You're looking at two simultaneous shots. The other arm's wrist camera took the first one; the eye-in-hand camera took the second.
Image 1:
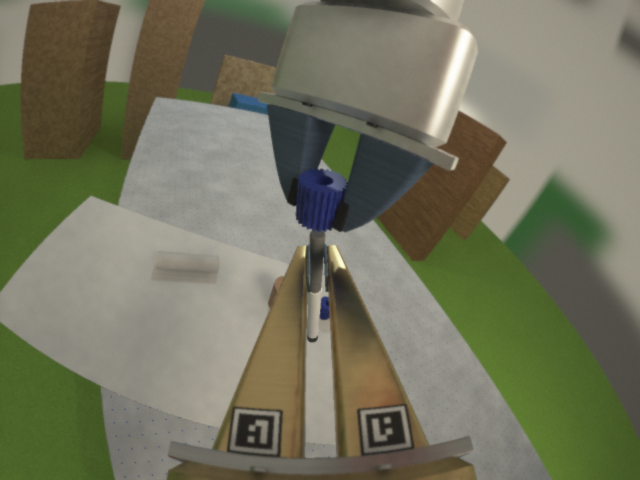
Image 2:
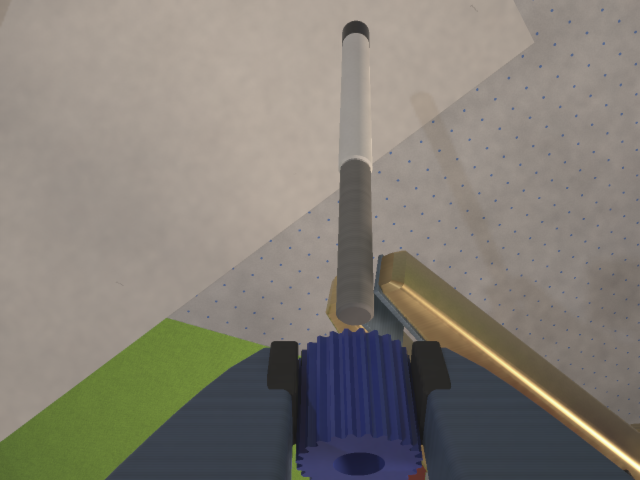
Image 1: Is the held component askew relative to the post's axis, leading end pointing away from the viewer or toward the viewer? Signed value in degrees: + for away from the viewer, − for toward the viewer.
-1.3
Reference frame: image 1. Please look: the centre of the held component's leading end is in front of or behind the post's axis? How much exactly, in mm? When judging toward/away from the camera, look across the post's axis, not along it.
0.0 mm
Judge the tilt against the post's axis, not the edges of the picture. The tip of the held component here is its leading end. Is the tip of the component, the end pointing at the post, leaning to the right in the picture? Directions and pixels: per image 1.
No
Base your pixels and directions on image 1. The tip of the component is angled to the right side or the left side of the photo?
It is angled to the left side.
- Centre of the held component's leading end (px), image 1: [318, 217]
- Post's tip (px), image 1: [317, 233]
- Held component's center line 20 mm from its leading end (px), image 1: [322, 185]
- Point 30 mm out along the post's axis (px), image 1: [320, 188]
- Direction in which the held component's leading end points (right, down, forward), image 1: [-0.11, 0.73, 0.67]
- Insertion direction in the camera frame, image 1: [-0.04, 0.72, 0.69]
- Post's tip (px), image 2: [355, 316]
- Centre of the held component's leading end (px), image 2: [353, 361]
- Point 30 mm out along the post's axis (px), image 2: [354, 443]
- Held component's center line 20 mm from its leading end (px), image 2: [358, 449]
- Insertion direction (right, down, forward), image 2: [0.04, -0.74, 0.67]
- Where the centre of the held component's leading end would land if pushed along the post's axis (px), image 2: [354, 316]
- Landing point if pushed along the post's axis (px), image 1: [317, 233]
